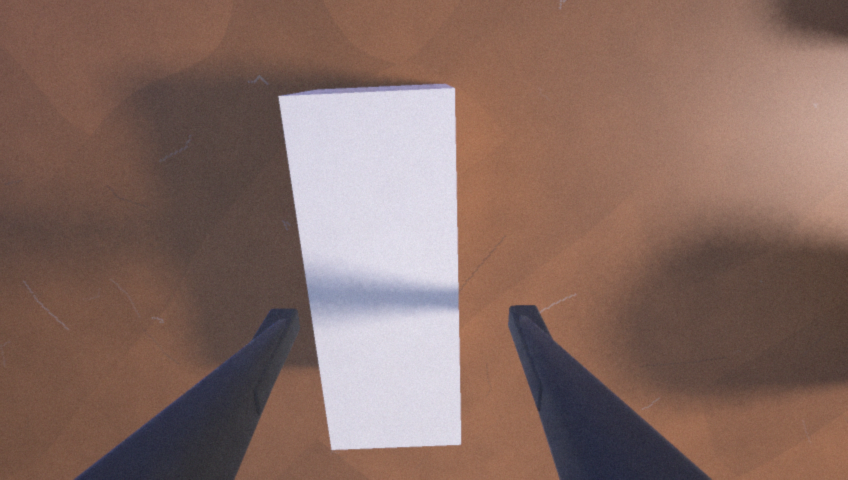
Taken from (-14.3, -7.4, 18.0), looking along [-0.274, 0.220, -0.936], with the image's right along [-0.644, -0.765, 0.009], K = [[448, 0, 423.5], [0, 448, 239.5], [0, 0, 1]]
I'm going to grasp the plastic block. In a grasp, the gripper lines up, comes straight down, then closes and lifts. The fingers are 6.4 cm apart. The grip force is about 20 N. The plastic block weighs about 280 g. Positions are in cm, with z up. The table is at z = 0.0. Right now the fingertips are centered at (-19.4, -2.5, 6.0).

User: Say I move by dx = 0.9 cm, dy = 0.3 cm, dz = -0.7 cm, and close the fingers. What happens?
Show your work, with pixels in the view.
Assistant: Open fingertips: (279, 294) and (481, 291)
Their height above the table: 5.3 cm
Way in: clear.
Between the pads: nothing. They close 0.3 cm short of it.
Answer: The fingers miss it, and close on air.

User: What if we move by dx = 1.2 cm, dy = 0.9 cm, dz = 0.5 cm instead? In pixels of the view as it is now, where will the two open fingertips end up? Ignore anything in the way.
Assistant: (241, 318) and (461, 315)

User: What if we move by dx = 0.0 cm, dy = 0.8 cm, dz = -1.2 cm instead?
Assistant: (291, 314) and (483, 311)
